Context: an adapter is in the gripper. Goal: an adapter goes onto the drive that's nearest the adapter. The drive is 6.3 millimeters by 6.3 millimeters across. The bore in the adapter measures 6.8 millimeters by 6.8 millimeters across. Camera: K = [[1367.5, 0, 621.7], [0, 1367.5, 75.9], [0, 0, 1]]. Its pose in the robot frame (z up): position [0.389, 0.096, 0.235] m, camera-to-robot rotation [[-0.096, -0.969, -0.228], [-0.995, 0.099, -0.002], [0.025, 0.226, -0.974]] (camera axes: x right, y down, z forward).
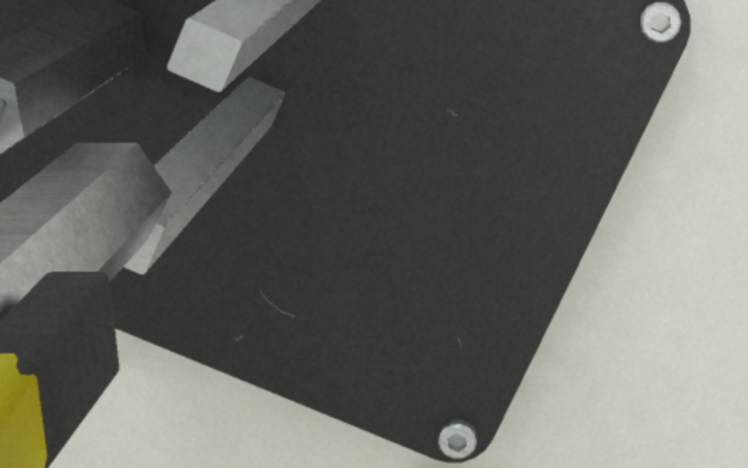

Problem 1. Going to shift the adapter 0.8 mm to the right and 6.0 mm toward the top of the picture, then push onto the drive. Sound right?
Not yet. That move goes the wrong way. Tilt the adapter's back end 2° to the right and 2° toward the top of the picture, pivoting on its leading end. Turn it 25° clockwise, as seen from its back end. Move the adapter 0.8 mm to the right and 6.0 mm toward the bottom of the picture. Then slide it straight on.
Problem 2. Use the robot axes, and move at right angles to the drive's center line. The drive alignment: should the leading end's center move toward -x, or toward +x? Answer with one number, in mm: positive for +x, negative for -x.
-6.0
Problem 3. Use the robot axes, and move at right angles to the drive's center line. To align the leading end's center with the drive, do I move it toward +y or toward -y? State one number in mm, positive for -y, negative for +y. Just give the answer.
+0.3
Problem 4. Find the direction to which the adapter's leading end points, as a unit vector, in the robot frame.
[0.04, -0.04, -1.00]
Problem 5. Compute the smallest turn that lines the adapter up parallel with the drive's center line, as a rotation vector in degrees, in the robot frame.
[2, 2, 0]
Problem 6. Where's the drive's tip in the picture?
(127, 240)
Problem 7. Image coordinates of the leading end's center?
(113, 191)
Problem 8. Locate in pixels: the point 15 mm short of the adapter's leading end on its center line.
(57, 243)
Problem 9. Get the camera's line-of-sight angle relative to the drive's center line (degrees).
27°
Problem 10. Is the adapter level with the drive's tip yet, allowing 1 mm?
yes
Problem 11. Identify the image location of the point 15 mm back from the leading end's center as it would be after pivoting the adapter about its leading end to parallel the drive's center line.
(62, 237)
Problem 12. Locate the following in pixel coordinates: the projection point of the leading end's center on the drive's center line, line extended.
(125, 242)
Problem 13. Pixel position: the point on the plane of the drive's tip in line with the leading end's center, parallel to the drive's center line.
(115, 189)
